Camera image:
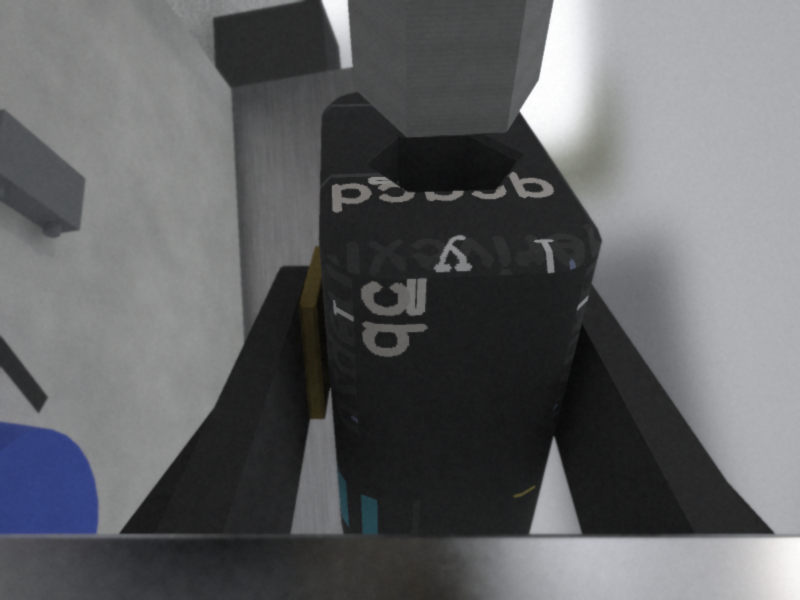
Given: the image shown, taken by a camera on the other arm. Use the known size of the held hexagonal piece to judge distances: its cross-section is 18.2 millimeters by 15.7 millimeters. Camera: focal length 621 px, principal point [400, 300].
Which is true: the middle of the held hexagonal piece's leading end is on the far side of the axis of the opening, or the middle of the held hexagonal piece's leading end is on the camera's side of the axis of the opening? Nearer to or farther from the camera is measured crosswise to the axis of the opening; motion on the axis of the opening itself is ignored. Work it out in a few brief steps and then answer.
Tip at [446, 87], opening at [442, 156]
Gap along the axis ≈ 11.3 mm
Pushed straight in, it lands at [440, 190]
Its miss has a component of 33.5 px towards the camera
Scale that way ≈ 3.89 px/mm
Offset = 33.5 / 3.89 = 8.6 mm
=> Camera's side
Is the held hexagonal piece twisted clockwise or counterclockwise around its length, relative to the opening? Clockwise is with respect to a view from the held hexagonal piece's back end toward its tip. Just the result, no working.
Clockwise
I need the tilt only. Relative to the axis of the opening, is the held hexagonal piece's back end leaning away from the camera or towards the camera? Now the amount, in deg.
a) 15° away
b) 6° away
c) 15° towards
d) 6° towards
c
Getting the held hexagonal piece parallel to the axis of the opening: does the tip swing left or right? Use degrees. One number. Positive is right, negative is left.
0
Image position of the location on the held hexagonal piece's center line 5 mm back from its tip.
[449, 39]
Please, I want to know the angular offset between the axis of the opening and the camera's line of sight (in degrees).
65°
